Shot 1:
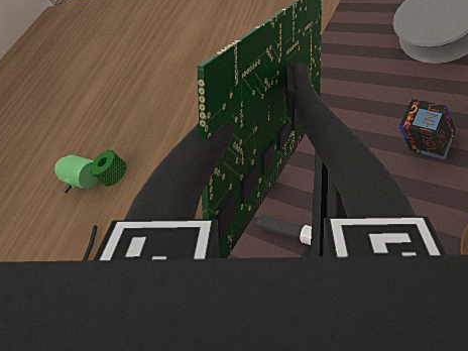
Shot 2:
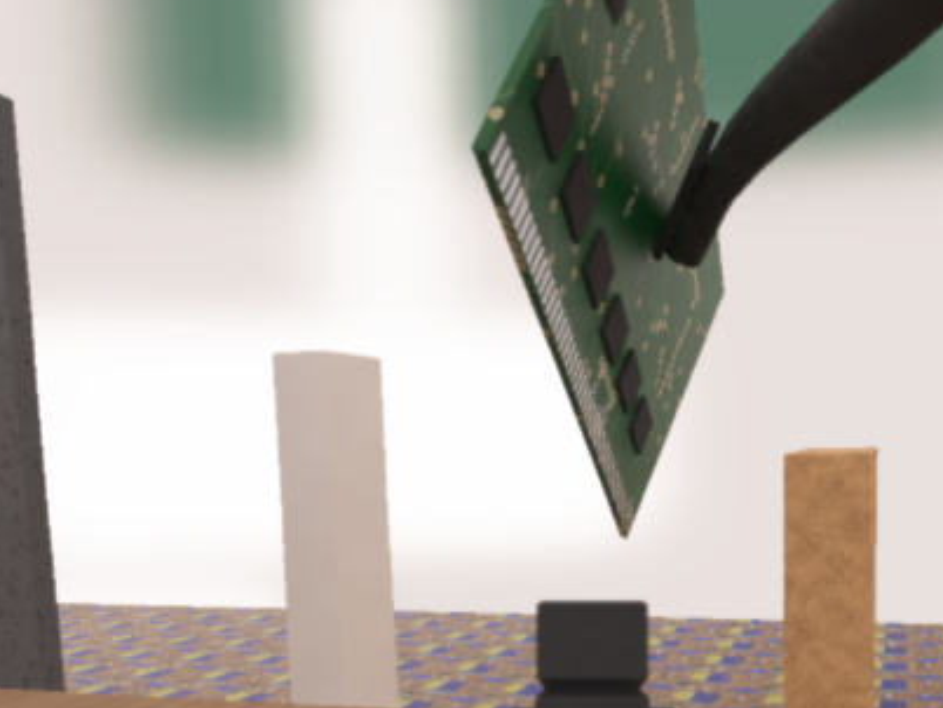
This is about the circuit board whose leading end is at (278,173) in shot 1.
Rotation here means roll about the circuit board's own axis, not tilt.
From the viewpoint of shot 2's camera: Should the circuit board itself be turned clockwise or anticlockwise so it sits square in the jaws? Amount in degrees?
clockwise, 21°
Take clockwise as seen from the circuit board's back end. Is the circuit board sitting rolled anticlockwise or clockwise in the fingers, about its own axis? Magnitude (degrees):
clockwise, 21°
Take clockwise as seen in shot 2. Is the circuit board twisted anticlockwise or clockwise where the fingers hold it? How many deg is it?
anticlockwise, 21°
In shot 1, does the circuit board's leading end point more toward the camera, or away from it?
away
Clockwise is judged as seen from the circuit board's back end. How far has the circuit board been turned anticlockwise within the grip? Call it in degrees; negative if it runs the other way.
-21
